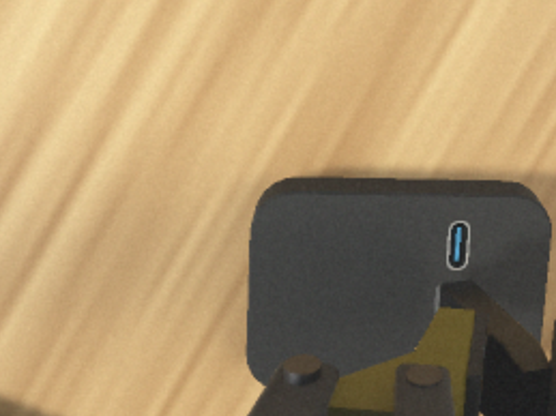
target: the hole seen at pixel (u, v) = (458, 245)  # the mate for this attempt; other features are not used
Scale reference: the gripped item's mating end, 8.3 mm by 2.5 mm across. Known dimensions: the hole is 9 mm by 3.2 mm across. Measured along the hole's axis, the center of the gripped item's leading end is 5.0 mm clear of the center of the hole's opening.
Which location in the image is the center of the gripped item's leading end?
(440, 304)
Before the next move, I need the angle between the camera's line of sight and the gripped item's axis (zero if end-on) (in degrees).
29.9
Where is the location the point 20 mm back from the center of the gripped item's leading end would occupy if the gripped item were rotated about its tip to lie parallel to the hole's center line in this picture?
(454, 358)
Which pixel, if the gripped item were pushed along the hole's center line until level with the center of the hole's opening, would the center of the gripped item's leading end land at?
(437, 292)
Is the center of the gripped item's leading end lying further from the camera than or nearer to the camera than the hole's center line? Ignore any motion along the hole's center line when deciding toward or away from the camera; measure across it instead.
Further
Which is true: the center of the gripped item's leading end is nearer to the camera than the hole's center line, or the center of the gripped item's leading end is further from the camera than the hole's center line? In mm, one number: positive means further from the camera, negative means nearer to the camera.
7.8
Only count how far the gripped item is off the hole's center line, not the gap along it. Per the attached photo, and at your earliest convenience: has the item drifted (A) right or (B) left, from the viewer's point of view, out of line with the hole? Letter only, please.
B
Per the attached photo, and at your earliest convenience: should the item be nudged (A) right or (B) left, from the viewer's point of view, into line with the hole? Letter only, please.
A
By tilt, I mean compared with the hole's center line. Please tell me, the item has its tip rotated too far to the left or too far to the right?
Too far to the left.
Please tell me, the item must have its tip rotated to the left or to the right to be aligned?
To the right.
